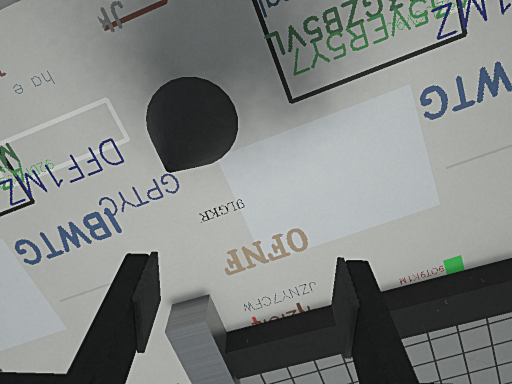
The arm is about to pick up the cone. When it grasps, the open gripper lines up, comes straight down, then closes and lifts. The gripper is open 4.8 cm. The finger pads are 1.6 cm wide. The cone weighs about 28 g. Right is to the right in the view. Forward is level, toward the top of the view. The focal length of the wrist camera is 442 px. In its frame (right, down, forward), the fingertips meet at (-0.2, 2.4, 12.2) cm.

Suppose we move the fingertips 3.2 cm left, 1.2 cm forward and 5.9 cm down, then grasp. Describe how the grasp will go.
It's held firmly, and lifts cleanly.

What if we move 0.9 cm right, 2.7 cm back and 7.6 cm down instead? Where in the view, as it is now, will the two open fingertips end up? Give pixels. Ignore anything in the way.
(218, 228) and (323, 231)

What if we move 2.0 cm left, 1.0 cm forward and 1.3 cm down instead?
(97, 221) and (260, 226)
